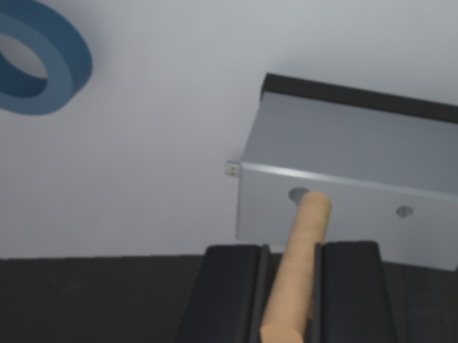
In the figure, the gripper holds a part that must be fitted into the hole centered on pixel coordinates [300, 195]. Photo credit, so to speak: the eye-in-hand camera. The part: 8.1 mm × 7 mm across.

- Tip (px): [315, 204]
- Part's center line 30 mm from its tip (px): [280, 337]

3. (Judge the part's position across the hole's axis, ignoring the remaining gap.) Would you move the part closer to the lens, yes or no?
No

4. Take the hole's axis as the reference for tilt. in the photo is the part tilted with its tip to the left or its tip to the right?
right
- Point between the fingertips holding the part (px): [295, 263]
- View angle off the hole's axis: 50°
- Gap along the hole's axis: 26.0 mm
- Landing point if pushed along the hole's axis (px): [324, 128]

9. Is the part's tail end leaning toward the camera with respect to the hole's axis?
Yes

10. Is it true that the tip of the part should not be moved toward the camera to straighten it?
No
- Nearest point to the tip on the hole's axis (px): [288, 274]

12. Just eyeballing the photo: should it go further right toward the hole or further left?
It should go further left.

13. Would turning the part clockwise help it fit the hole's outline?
Yes.

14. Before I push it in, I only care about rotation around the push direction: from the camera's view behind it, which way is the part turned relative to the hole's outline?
Counterclockwise
